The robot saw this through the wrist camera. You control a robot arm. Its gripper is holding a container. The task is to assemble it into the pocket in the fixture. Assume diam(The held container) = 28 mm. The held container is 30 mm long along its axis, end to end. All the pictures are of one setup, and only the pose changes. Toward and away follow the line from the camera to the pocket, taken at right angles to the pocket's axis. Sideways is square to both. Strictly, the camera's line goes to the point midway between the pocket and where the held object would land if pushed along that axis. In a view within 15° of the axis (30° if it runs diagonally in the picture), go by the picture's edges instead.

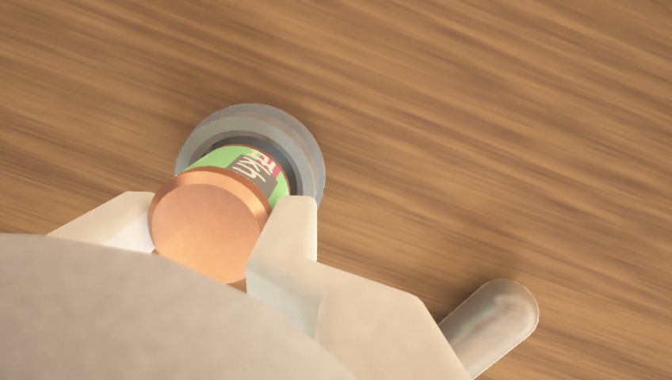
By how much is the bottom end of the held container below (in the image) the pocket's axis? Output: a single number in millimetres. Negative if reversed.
0

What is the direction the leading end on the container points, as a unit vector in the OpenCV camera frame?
[0.04, -0.34, 0.94]

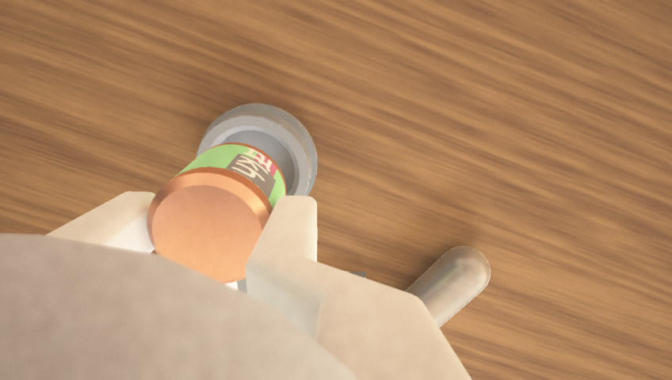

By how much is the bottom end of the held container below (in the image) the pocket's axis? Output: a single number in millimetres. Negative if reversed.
-5

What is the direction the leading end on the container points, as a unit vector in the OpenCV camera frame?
[-0.02, -0.36, 0.93]

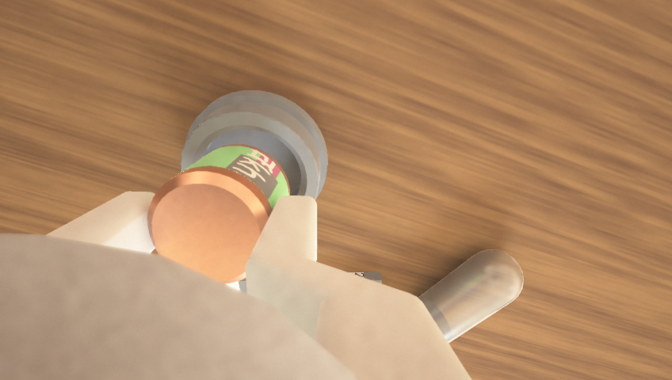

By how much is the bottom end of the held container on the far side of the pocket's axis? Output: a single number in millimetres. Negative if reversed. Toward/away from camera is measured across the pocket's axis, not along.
1

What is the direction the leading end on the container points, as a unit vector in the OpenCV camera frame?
[0.04, -0.34, 0.94]

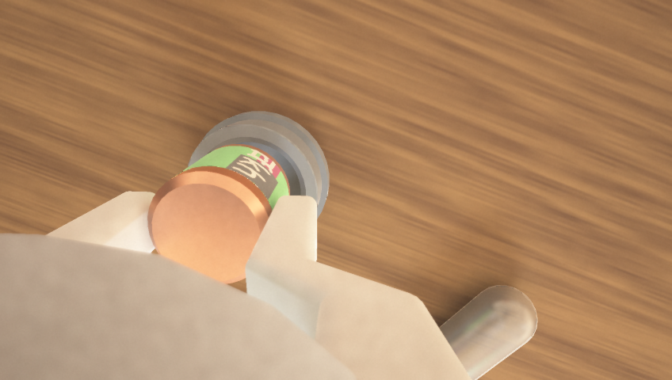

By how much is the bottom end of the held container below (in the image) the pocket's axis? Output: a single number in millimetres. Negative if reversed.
-3

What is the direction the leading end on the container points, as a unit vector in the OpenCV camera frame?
[0.04, -0.34, 0.94]

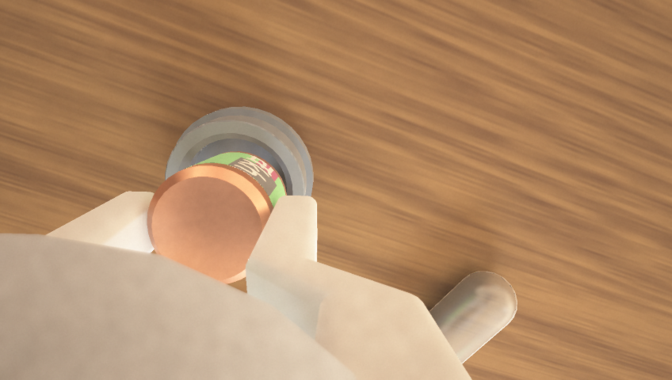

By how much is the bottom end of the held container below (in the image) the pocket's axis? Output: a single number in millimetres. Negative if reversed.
1

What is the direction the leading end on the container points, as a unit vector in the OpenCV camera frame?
[-0.01, -0.22, 0.98]

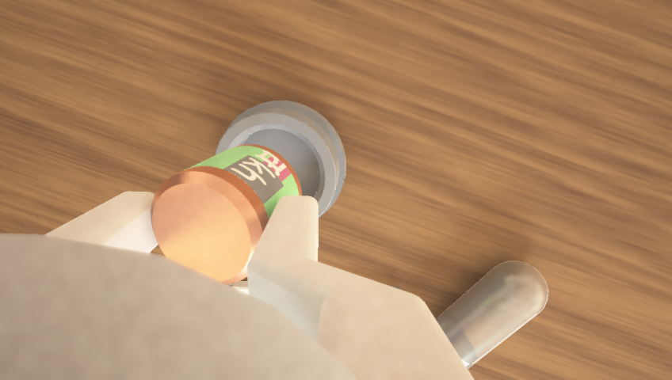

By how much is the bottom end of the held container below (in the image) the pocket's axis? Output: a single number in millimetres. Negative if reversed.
-1

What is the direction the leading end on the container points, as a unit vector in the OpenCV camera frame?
[0.23, -0.34, 0.91]

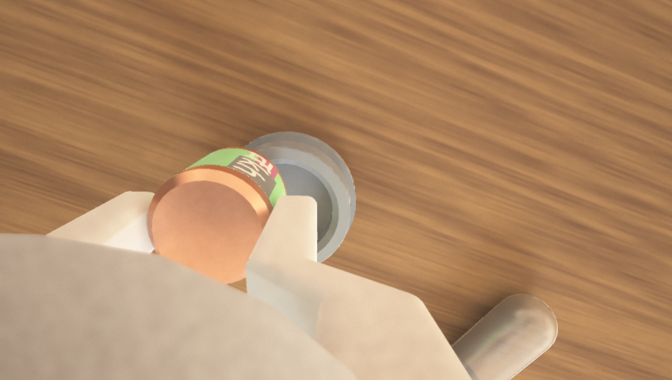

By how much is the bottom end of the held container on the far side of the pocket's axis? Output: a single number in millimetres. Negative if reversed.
-1

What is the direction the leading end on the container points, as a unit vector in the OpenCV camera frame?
[-0.01, -0.29, 0.96]

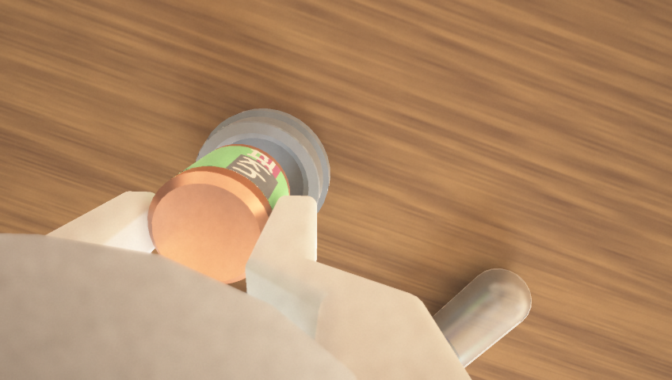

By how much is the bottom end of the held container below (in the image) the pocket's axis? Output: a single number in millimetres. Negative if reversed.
-3

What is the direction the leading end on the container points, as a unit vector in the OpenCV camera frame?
[0.04, -0.34, 0.94]
